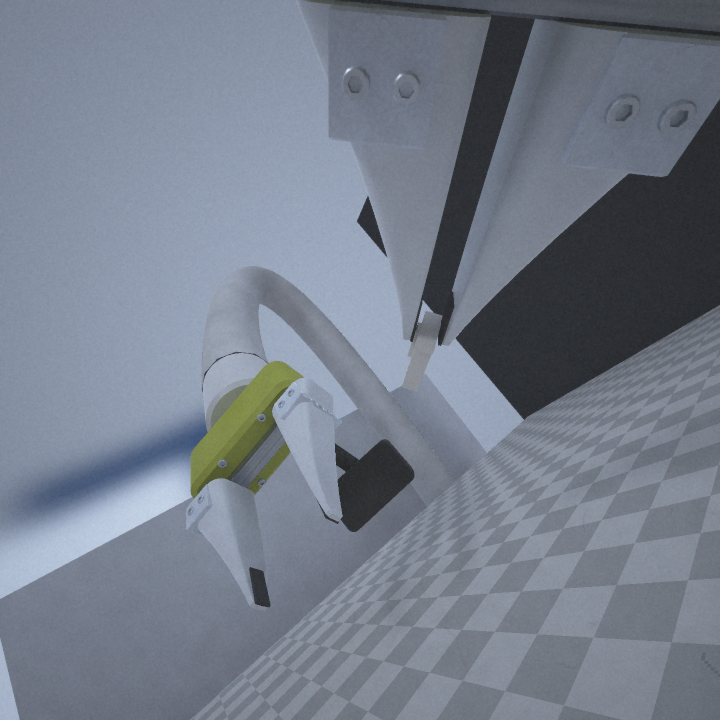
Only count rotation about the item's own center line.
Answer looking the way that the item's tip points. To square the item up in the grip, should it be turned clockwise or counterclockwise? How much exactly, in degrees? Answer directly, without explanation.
11° counterclockwise
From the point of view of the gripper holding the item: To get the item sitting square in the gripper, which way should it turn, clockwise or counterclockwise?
Counterclockwise
